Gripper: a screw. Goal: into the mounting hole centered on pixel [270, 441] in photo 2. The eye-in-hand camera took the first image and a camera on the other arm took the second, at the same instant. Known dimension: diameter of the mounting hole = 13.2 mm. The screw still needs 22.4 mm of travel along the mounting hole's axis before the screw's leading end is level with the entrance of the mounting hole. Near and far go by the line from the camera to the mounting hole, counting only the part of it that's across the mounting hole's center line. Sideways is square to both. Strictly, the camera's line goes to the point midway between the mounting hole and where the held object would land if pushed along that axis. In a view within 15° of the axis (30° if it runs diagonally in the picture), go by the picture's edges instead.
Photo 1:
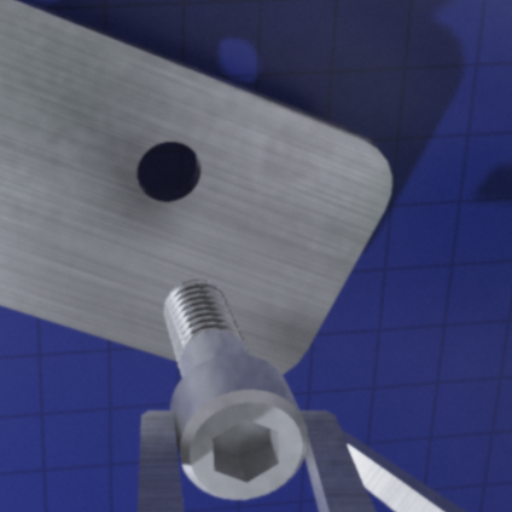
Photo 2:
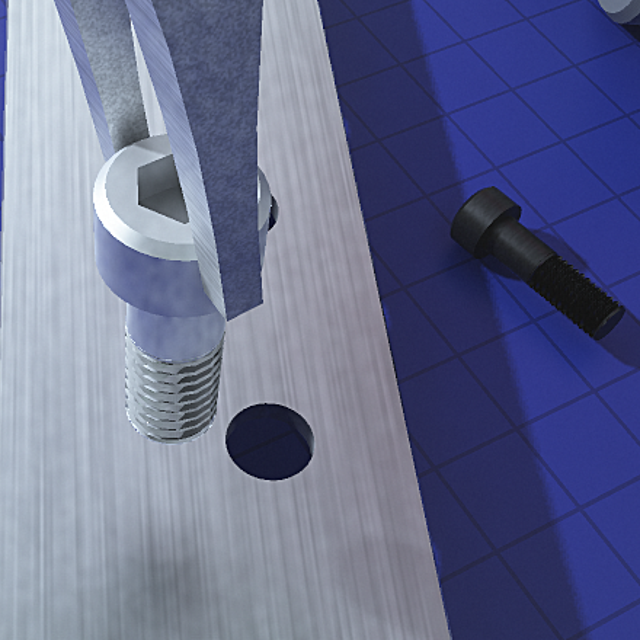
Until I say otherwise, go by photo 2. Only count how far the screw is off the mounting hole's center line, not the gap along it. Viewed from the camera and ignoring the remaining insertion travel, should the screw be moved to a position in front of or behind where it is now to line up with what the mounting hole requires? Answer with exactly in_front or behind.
behind
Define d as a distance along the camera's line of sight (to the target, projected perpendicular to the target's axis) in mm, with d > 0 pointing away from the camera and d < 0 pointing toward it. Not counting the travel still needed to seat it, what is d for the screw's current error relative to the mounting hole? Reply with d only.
-10.7
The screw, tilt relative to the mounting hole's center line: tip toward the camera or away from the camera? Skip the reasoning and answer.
Toward
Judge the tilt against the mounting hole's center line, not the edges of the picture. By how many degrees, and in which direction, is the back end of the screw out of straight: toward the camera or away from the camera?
2.4°, away from the camera
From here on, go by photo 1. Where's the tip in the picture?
(195, 306)
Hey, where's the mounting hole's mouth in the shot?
(169, 172)
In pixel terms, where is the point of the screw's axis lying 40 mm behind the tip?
(245, 450)
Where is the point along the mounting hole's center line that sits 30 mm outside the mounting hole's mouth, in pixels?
(202, 240)
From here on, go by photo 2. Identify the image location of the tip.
(171, 408)
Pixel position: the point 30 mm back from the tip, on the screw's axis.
(179, 252)
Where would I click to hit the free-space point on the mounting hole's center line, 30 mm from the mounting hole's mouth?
(291, 319)
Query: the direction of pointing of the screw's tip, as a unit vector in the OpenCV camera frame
[-0.04, 0.64, 0.76]
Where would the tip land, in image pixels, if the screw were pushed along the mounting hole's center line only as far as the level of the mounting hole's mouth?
(166, 493)
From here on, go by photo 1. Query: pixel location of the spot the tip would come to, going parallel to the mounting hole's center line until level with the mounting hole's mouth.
(171, 250)
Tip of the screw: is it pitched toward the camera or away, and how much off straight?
Away, 1.9°
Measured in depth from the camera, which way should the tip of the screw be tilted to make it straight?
Toward the camera
